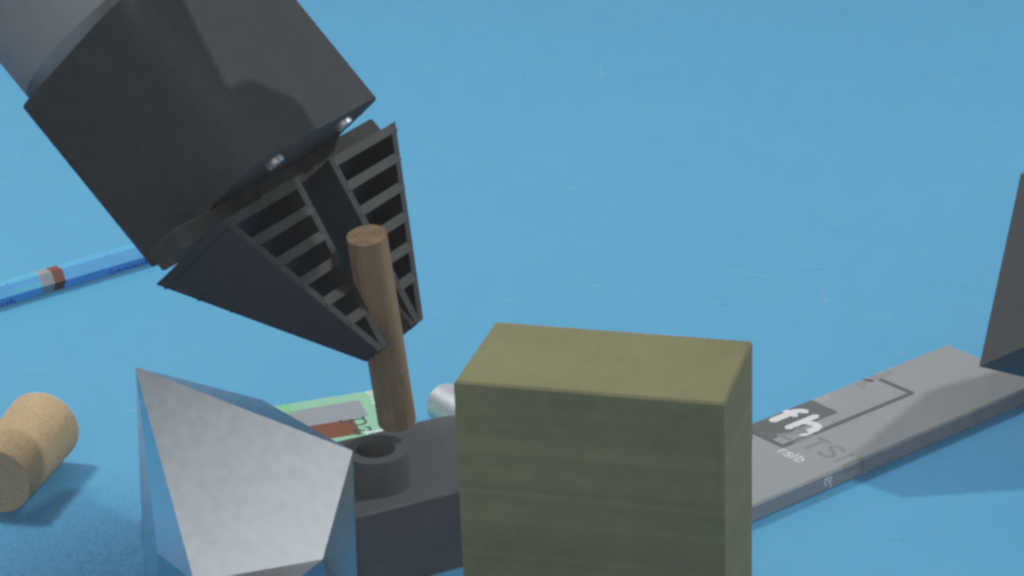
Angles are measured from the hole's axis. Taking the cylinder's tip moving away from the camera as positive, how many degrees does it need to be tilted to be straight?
-9.5°
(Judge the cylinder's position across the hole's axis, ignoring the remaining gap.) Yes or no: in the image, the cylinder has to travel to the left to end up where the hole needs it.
Yes
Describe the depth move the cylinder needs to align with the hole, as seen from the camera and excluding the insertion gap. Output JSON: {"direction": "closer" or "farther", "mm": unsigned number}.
{"direction": "closer", "mm": 7.0}
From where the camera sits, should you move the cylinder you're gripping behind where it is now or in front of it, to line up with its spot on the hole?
In front
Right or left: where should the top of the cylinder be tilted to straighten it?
right
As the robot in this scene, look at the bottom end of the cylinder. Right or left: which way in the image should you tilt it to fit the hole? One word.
left
